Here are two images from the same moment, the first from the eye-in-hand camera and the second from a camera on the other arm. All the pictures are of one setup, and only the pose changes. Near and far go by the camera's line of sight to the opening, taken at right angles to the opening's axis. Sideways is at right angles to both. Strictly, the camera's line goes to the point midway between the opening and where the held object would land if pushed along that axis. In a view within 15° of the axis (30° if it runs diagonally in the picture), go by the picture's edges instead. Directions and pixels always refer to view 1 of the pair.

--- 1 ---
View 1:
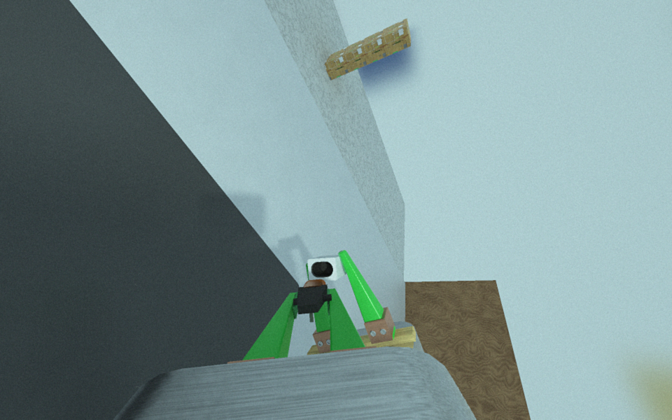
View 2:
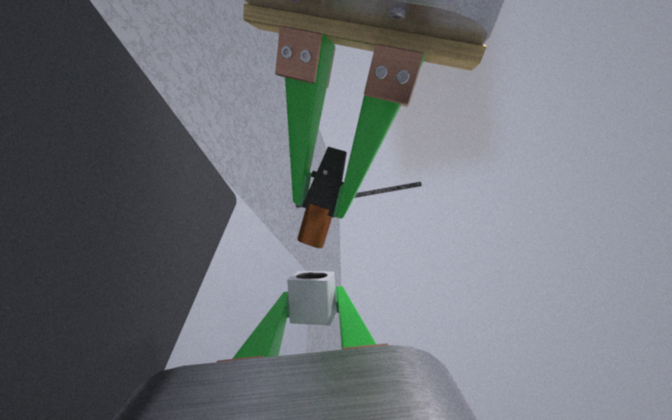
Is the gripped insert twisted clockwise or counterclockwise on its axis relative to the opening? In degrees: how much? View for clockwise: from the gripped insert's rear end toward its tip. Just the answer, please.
0 degrees
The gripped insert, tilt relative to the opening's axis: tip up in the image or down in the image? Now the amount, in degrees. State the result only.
up, 8 degrees
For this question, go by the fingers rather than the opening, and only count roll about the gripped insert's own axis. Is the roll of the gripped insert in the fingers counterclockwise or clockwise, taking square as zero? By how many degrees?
0 degrees
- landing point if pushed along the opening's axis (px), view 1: (326, 280)

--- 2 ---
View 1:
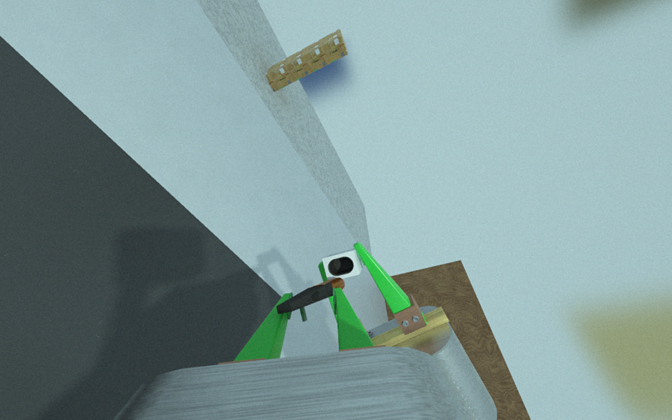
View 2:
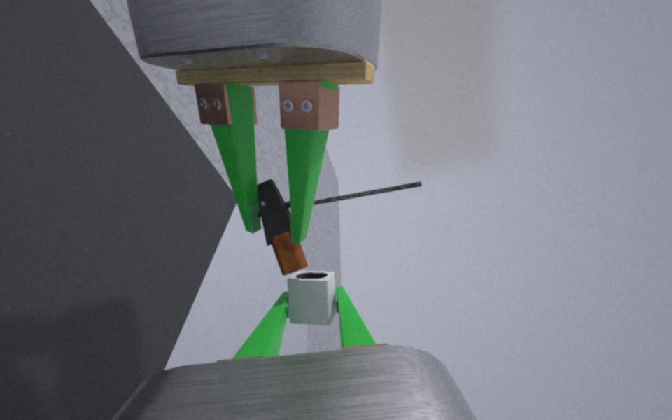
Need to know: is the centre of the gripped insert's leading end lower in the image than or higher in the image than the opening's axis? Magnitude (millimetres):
lower, 11 mm
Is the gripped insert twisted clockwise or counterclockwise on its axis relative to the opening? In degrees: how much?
counterclockwise, 2 degrees
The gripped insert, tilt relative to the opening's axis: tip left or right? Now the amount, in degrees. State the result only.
right, 19 degrees
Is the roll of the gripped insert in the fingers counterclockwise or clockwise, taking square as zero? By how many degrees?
counterclockwise, 12 degrees
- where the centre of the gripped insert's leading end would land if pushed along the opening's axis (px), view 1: (337, 282)

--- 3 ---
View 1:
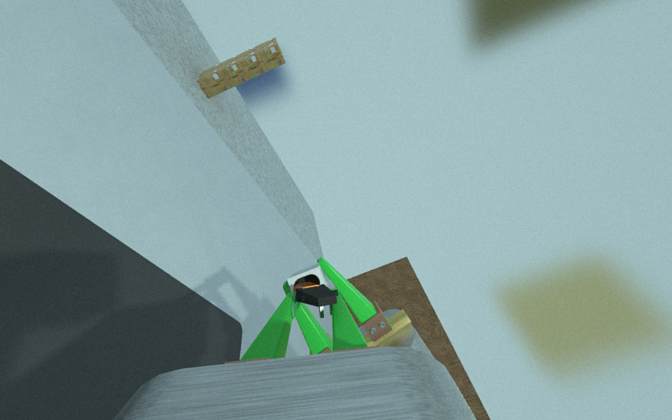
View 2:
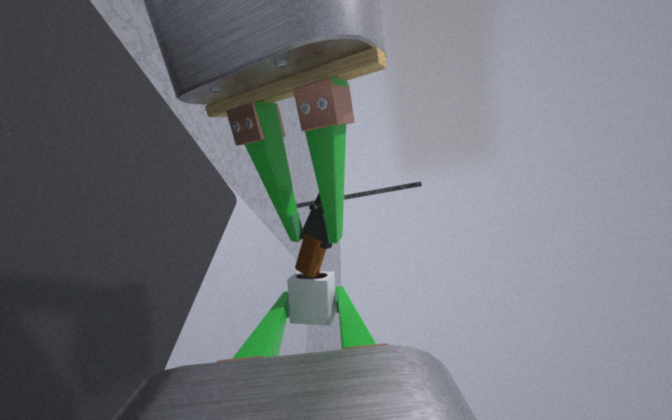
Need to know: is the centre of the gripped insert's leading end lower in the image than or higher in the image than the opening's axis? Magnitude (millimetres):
lower, 2 mm
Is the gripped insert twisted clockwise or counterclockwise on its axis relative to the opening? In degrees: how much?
clockwise, 15 degrees
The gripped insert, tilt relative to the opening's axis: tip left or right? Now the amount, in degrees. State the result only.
left, 20 degrees
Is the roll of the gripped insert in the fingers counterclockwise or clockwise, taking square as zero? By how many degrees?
counterclockwise, 1 degree
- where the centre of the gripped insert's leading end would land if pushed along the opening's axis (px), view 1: (304, 288)
